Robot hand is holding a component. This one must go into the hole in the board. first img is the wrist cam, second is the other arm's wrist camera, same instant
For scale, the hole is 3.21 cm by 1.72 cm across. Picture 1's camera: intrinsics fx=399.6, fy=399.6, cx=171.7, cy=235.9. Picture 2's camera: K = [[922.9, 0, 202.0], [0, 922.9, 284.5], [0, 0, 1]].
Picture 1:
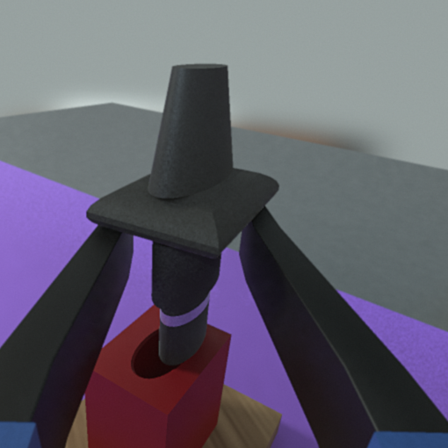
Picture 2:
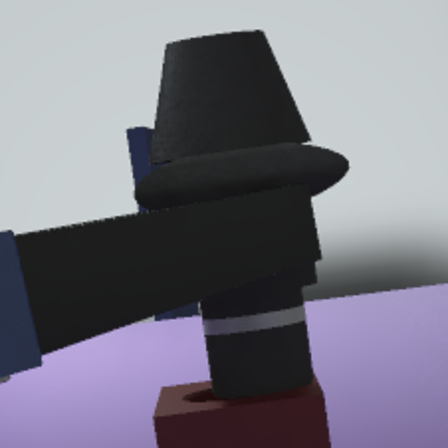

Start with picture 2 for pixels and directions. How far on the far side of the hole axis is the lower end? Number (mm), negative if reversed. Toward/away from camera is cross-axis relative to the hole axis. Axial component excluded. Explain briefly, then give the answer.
Picture 2: lower end at [264, 389], hole at [239, 390]
Picture 1: lower end at [183, 341], hole at [165, 348]
Let g be the gap along the axis, d the offset away from picture 2's camera, and s the offset to the right in picture 2
s ≈ 7.0 mm
In picture 2 it looks -0.6 mm out along the axis: 0.97 g + 0.23 d = -0.6
In picture 1 it looks 7.0 mm across the axis (right is positive): -0.85 d + 0.52 s = 7.0
Solving: g = 0.3 mm, d = -4.0 mm
Final answer: -4.0
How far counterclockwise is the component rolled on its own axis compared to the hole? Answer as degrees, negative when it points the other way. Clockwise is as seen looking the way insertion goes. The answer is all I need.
4
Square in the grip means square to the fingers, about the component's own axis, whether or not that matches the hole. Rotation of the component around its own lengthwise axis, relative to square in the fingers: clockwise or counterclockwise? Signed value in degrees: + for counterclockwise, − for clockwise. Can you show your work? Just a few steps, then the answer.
Across its lower end, its midline runs from [216, 396] to [311, 382]
Square in the fingers, that would run from [224, 400] to [301, 379]
So it's rolled about 28° clockwise
Final answer: -28
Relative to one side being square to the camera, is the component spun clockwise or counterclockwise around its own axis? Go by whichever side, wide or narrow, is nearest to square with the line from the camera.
counterclockwise
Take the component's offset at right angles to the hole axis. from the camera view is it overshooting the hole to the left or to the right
to the right
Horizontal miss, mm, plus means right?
7.0 mm
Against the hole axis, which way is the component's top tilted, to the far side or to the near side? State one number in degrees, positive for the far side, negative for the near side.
1
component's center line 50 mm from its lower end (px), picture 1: [191, 225]
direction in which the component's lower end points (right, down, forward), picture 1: [-0.04, 0.89, 0.45]
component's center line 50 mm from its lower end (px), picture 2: [239, 215]
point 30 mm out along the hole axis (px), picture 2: [224, 288]
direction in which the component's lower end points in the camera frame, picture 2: [0.14, 0.99, 0.09]
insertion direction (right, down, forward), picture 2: [0.14, 0.98, 0.11]
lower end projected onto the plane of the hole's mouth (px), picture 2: [264, 390]
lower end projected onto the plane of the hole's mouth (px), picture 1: [183, 342]
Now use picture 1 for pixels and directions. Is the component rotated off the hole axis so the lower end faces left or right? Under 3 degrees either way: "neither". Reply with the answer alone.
neither
